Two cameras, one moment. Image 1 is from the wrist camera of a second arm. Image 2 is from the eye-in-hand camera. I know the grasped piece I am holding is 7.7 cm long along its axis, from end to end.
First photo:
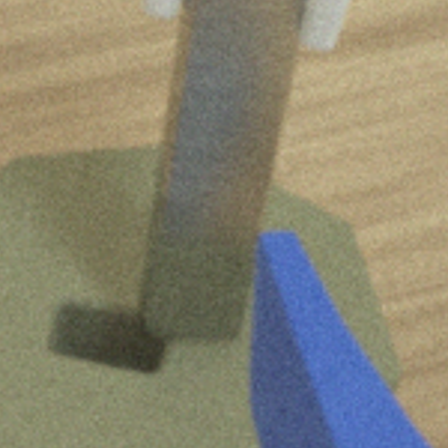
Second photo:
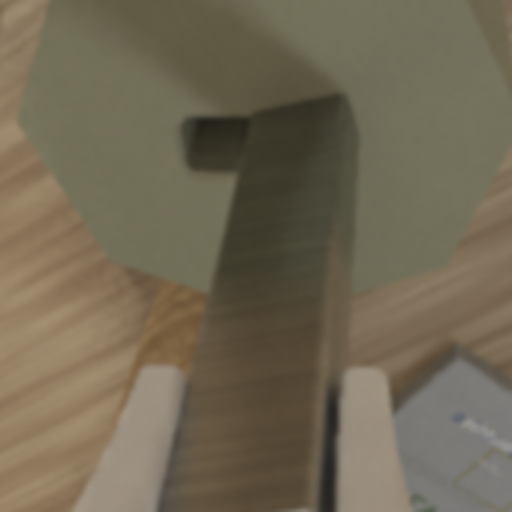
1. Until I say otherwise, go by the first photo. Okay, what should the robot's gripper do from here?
Tilt the grasped piece's rear end 6° toward the viewer, pivoting on its tip. Twist it 13° clockwise, as seen from its rear end. Move the grasped piece 11.4 mm to the left and 3.8 mm toward the viewer. Then slide it straight in.
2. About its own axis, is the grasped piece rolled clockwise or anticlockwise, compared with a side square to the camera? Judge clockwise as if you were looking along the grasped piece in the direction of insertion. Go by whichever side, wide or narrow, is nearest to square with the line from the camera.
Anticlockwise
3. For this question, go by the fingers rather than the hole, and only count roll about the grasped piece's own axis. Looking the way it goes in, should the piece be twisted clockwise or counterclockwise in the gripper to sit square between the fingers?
It should be twisted clockwise in the gripper.
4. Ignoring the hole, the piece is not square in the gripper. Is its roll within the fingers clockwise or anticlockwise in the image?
Anticlockwise
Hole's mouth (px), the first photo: (109, 334)
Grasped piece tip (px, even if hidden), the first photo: (188, 322)
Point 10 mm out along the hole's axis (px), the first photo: (113, 291)
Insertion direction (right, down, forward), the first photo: [-0.01, 0.64, 0.76]
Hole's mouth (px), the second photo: (236, 148)
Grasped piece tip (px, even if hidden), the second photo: (305, 123)
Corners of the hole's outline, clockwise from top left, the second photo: (178, 119), (290, 119), (294, 176), (184, 175)
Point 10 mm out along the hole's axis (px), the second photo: (227, 189)
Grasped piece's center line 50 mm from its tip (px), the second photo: (272, 351)
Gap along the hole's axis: 0.6 mm
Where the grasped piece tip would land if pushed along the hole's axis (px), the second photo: (306, 121)
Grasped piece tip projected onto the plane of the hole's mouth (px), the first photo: (187, 325)
